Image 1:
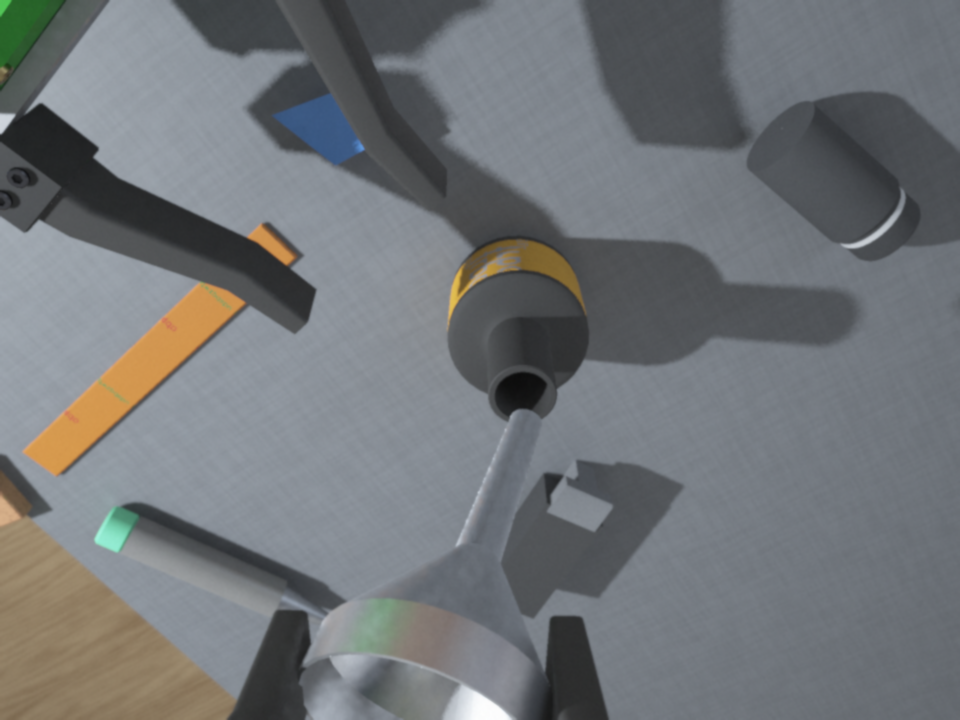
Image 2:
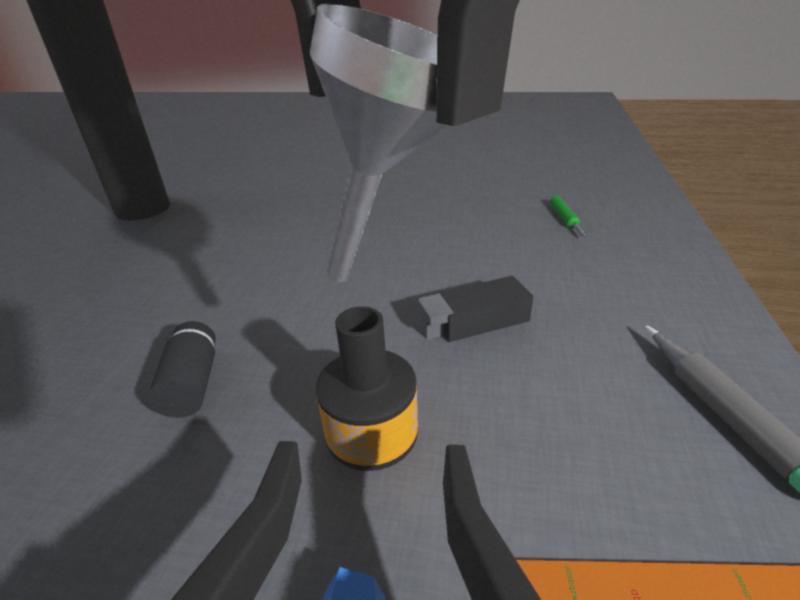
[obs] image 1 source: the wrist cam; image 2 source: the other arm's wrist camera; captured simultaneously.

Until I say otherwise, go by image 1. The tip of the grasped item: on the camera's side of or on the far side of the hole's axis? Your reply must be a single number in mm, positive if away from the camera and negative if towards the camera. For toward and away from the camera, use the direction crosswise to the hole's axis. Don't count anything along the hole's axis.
-8
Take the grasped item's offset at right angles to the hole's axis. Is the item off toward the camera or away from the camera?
toward the camera
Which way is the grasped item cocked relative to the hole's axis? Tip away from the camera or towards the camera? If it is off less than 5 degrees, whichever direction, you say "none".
towards
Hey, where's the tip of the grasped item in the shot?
(526, 421)
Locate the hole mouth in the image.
(522, 396)
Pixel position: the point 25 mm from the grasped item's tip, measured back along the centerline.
(498, 499)
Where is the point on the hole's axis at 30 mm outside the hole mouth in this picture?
(527, 461)
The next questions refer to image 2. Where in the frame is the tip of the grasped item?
(337, 275)
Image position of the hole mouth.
(359, 319)
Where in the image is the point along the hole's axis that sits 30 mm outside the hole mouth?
(351, 252)
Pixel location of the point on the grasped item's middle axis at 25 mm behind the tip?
(354, 213)
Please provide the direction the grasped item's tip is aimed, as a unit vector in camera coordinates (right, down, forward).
[-0.30, 0.75, 0.59]
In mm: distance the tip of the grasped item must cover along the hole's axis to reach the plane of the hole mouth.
24 mm
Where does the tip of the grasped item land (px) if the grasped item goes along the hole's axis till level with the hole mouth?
(344, 329)
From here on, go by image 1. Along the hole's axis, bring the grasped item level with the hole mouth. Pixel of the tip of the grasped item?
(522, 371)
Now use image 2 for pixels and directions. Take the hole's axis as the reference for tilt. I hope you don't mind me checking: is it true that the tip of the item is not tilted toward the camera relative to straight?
Yes
